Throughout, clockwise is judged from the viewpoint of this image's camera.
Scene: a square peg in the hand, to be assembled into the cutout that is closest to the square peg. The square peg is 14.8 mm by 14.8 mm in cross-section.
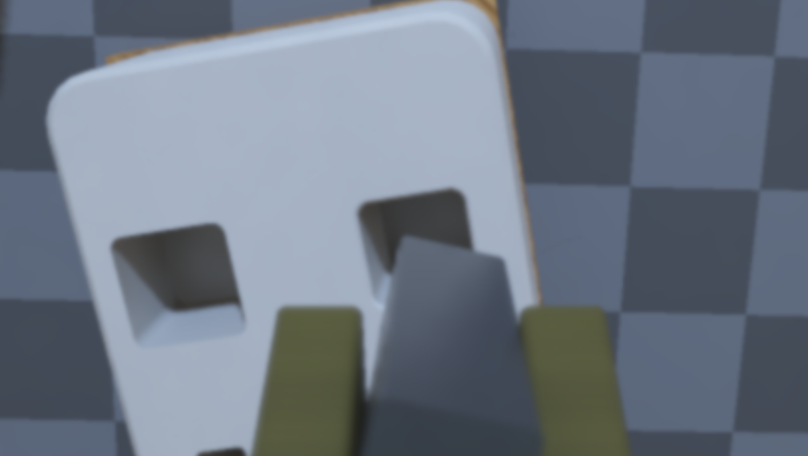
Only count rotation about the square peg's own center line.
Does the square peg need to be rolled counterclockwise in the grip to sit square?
Yes
